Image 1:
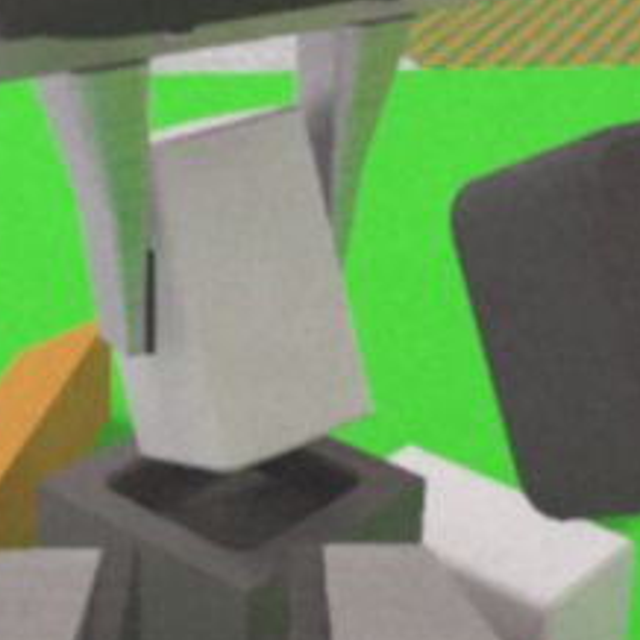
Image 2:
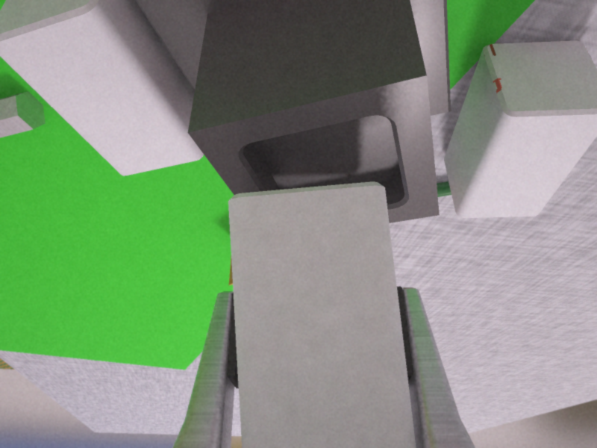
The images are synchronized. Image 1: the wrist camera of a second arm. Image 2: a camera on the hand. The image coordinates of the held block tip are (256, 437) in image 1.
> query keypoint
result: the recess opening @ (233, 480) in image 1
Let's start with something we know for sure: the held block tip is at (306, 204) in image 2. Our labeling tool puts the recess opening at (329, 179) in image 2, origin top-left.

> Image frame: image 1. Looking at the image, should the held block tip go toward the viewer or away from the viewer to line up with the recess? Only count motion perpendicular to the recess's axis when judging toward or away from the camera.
toward

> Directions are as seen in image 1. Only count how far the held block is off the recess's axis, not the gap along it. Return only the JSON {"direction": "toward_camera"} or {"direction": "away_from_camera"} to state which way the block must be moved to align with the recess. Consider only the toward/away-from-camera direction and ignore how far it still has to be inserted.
{"direction": "toward_camera"}

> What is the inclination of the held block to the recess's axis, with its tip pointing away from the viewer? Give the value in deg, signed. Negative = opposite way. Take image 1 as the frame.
-16

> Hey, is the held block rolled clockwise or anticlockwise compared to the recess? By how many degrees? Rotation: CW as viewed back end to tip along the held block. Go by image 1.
clockwise, 15°

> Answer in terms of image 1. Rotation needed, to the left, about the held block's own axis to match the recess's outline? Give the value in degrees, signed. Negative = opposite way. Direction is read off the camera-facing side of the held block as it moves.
-15

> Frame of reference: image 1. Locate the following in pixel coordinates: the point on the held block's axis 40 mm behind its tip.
(194, 181)

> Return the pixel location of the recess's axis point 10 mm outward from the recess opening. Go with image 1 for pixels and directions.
(234, 421)

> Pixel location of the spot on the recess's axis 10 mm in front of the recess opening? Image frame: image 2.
(331, 220)

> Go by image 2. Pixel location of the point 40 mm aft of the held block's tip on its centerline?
(324, 415)

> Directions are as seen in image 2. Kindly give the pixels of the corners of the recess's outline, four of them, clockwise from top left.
(237, 149), (389, 115), (406, 204), (285, 225)

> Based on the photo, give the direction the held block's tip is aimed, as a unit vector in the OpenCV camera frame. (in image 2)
[-0.08, -0.98, 0.18]

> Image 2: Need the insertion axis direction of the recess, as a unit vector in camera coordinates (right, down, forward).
[0.00, -0.85, 0.52]

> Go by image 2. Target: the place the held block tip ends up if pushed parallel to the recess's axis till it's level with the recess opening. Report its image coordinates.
(306, 182)

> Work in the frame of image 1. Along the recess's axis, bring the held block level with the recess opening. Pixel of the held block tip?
(255, 468)

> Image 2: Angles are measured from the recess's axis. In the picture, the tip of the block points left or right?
left

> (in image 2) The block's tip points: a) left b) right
a
